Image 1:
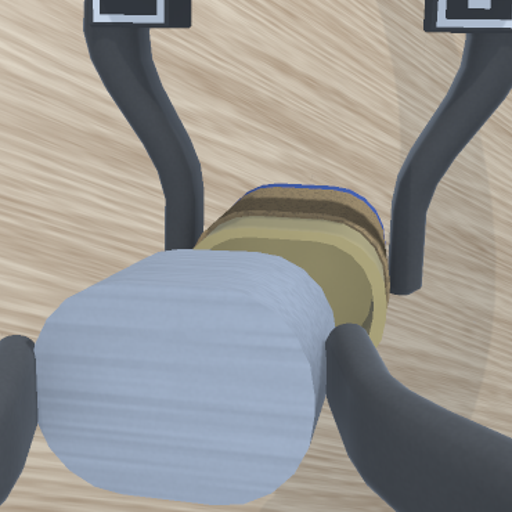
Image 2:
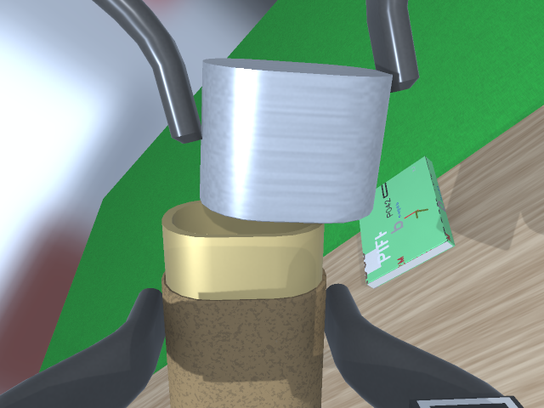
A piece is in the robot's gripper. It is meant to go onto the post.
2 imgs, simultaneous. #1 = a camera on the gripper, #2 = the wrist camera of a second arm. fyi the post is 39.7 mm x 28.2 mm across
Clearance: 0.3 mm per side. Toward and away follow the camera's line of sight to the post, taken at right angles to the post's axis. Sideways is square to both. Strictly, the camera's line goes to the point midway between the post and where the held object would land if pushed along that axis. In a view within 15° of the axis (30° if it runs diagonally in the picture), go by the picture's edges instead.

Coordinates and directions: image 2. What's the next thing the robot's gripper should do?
Tilt the piece's tail end 4° to the left, pivoting on its leading end. Roll it 2° clockwise, as seen from its tail end. Shift the piece 10.7 mm to the left and 7.1 mm nearer to the camera. Then slide it straight on.
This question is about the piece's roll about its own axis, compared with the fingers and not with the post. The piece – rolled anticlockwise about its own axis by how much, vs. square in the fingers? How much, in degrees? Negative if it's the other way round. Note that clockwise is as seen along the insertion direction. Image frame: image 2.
-1
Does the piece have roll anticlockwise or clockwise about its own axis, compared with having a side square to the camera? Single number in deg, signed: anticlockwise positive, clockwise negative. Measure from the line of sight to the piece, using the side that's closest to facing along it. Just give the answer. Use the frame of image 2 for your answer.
9
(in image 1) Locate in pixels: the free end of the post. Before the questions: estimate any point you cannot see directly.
[279, 303]
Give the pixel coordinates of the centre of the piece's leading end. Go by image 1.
[218, 335]
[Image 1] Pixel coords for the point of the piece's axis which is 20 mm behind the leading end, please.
[190, 367]
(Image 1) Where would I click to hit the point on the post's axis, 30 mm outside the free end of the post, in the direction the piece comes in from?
[259, 354]
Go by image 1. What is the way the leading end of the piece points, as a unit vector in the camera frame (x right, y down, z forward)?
[0.25, -0.07, 0.97]
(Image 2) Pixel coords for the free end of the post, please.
[243, 215]
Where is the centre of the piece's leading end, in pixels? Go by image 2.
[286, 199]
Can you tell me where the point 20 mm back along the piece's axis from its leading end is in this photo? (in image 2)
[292, 122]
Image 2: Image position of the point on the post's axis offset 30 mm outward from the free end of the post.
[242, 92]
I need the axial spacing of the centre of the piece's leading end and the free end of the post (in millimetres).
2.1
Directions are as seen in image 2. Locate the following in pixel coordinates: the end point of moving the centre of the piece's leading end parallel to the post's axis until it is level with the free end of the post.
[285, 206]
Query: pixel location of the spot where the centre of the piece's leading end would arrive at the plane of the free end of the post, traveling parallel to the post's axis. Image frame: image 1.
[220, 332]
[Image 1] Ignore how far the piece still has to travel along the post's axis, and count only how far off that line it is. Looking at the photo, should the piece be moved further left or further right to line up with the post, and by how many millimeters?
Further right, 7.5 mm
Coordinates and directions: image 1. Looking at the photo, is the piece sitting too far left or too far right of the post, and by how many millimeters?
Too far left, 7.5 mm
